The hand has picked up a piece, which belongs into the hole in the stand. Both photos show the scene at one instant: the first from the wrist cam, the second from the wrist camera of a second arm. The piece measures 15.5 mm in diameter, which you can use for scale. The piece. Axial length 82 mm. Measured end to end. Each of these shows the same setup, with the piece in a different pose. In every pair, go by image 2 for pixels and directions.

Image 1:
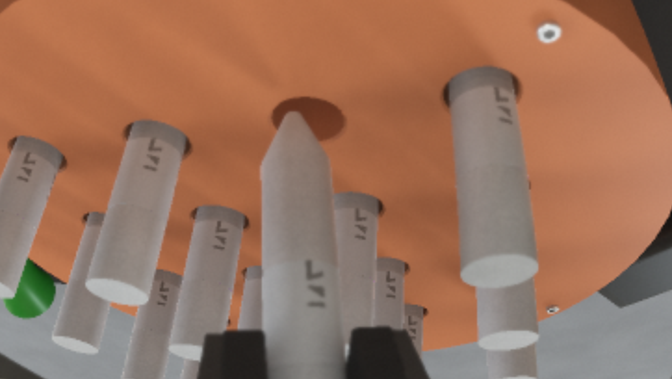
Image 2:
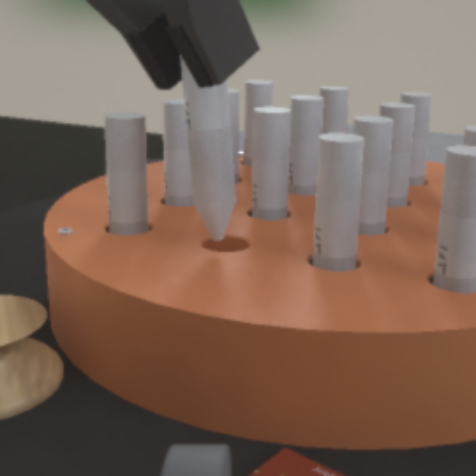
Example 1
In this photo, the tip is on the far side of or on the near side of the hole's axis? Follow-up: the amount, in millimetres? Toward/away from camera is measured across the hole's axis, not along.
7.6 mm to the near side

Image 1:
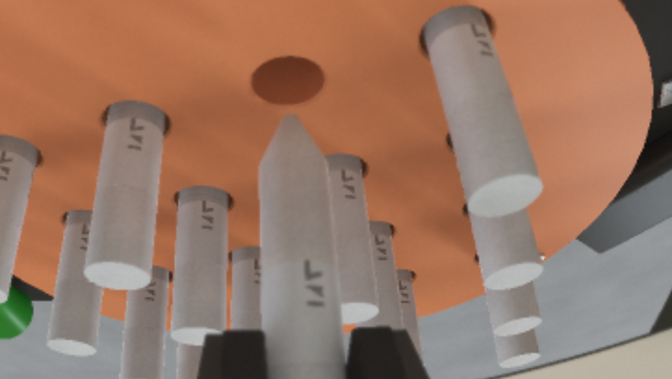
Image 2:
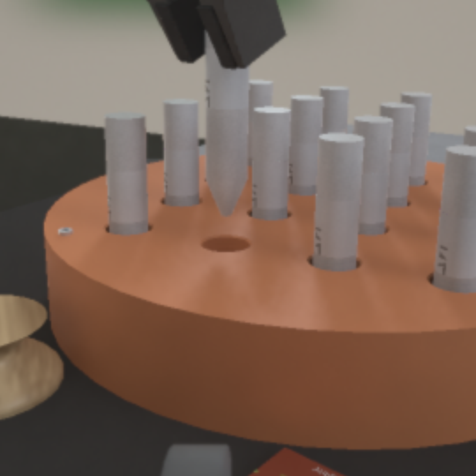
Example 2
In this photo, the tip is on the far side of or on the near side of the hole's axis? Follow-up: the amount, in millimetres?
0.0 mm
